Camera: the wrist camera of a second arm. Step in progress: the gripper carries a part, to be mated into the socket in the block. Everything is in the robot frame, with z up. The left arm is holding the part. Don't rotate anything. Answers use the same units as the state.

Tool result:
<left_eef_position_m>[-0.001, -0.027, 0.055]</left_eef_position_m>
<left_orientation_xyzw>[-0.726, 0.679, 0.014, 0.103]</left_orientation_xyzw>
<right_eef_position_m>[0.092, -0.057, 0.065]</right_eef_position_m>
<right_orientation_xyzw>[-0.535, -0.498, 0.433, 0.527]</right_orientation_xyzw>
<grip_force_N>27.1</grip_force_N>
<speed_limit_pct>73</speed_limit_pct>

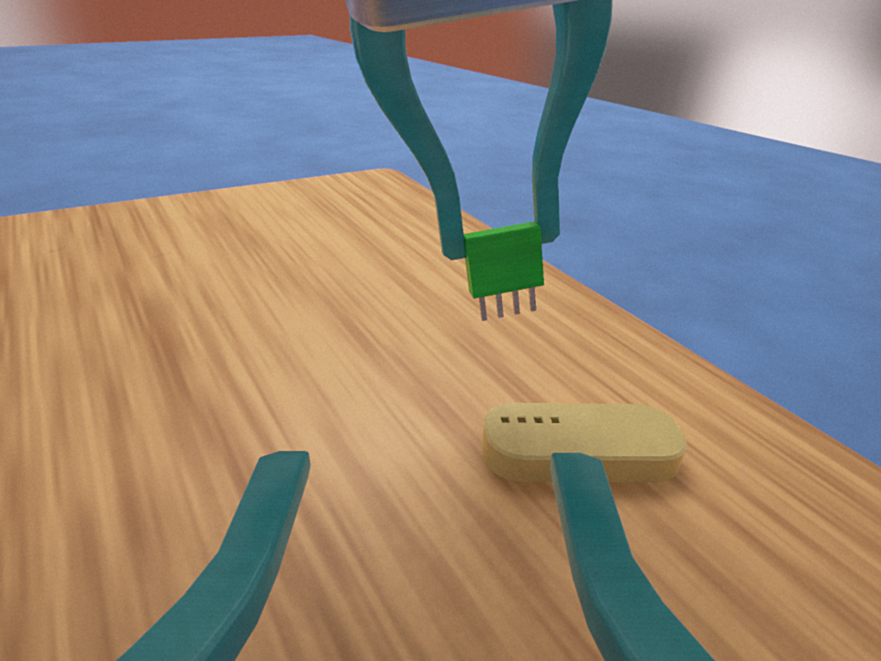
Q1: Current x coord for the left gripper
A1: -0.001 m

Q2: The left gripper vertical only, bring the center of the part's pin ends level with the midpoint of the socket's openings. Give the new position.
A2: [-0.001, -0.027, 0.029]

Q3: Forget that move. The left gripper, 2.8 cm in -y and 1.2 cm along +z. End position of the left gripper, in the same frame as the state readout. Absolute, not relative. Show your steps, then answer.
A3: Now at [-0.001, -0.027, 0.055]
Move by [0.000, -0.028, 0.012]
x: -0.001 + 0.000 = -0.001
y: -0.027 - 0.028 = -0.055
z: 0.055 + 0.012 = 0.067
Answer: [-0.001, -0.055, 0.067]
